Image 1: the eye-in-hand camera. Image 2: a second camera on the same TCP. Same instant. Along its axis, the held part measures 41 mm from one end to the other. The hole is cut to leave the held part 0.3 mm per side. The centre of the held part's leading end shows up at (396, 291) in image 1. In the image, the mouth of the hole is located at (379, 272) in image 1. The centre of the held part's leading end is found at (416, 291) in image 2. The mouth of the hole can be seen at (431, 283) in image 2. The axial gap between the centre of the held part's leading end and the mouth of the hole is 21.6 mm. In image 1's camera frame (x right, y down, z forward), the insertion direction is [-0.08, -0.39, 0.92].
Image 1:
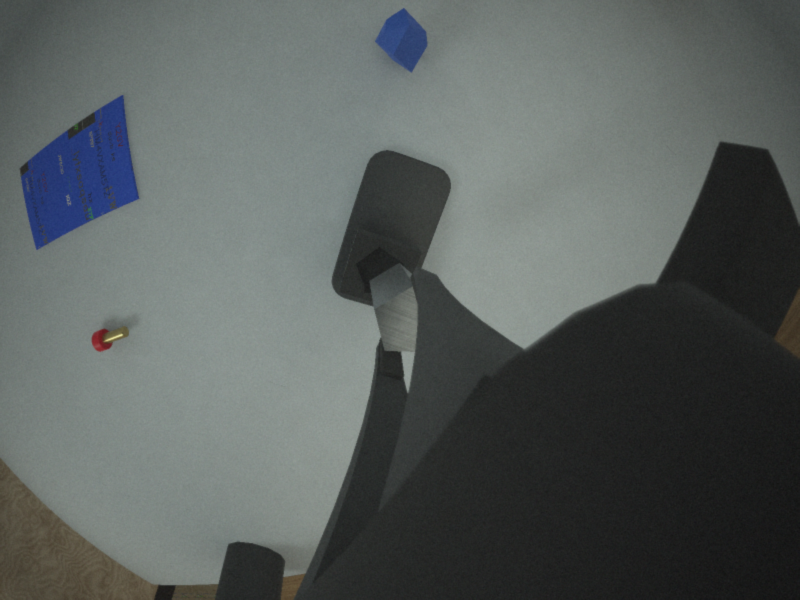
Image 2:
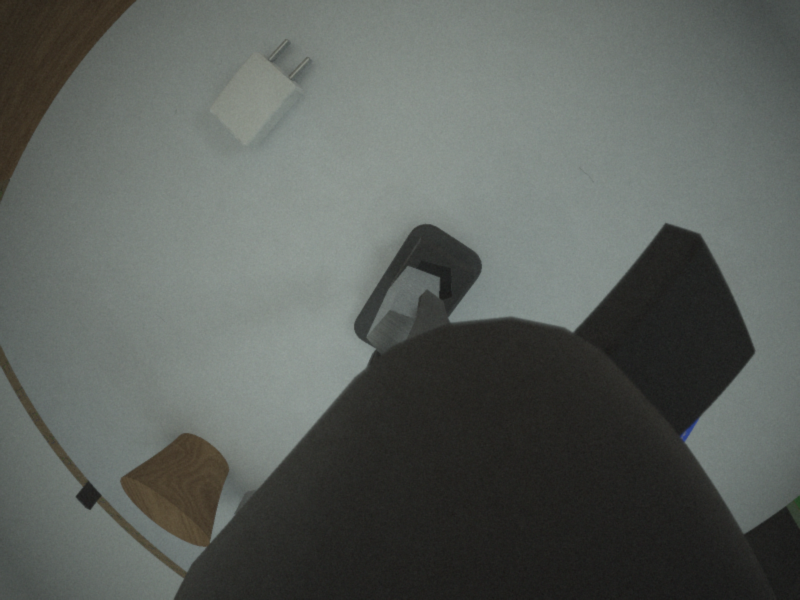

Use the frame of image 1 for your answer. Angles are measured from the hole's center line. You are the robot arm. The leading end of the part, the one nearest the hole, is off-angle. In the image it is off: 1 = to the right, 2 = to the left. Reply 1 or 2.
2
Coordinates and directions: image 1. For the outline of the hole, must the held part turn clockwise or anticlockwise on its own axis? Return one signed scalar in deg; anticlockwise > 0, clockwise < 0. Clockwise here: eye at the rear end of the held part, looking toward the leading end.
5
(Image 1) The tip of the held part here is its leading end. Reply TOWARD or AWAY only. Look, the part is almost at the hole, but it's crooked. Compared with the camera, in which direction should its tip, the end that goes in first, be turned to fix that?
TOWARD
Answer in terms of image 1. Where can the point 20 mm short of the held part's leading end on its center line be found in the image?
(402, 304)
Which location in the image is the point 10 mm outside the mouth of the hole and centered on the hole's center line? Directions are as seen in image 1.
(380, 278)
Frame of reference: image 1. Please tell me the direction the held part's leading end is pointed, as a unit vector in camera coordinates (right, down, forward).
[-0.12, -0.30, 0.95]
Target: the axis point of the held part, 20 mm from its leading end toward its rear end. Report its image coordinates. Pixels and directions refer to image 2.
(410, 312)
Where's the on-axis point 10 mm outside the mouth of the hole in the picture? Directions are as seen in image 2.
(430, 290)
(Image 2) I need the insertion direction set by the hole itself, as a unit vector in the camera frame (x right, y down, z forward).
[0.12, -0.40, 0.91]
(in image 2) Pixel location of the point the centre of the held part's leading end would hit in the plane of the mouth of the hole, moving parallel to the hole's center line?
(419, 276)
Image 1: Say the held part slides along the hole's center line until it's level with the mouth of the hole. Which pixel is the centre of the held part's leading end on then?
(393, 276)
